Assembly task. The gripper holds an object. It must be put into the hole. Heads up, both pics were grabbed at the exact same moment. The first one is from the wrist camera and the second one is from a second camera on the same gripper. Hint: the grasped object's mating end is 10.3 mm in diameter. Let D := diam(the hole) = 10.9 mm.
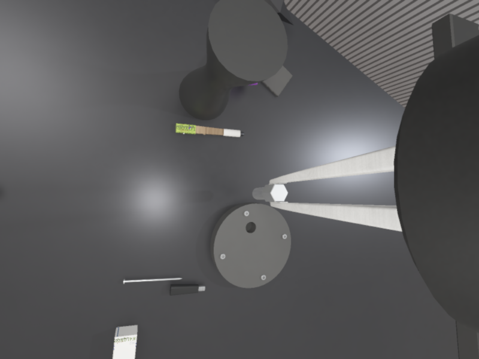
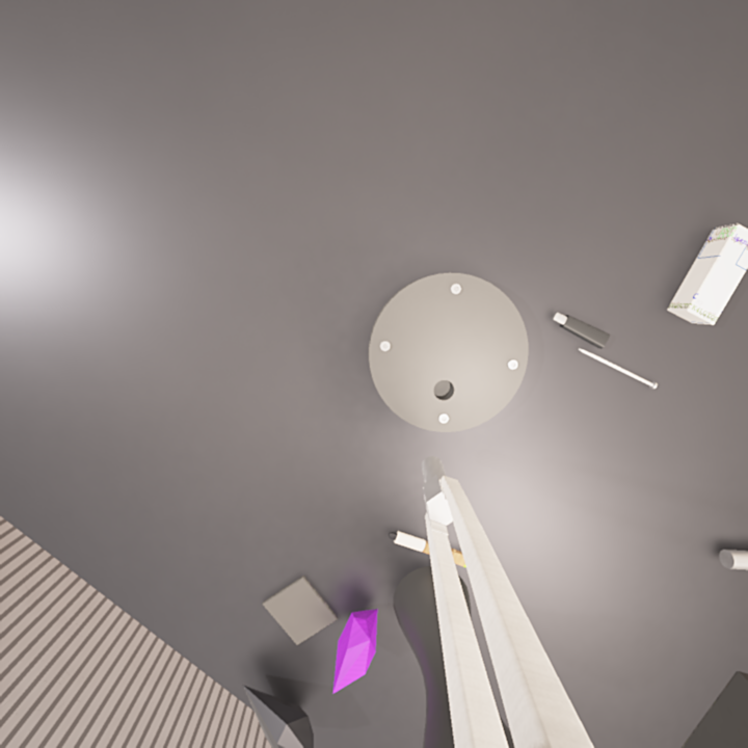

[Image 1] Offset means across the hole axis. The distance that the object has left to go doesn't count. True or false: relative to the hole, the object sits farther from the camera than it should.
False
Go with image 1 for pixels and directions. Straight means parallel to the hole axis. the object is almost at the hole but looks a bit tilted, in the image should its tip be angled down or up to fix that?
its tip should be angled up.
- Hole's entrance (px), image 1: (250, 227)
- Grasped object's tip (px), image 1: (257, 193)
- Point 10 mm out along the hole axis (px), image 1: (255, 229)
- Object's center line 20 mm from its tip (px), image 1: (268, 193)
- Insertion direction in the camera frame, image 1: [-0.36, -0.02, 0.93]
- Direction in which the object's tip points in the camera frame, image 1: [-0.37, 0.07, 0.93]
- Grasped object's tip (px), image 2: (431, 466)
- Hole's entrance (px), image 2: (444, 390)
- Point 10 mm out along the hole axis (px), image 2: (448, 394)
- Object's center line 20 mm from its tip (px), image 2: (437, 487)
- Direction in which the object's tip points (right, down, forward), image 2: [0.00, -0.25, 0.97]
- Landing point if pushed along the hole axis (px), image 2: (425, 451)
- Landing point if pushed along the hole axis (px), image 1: (248, 192)
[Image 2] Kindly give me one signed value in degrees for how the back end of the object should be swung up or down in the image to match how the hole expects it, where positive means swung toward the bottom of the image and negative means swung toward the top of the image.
-4.6°
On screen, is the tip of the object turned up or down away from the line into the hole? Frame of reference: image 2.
up
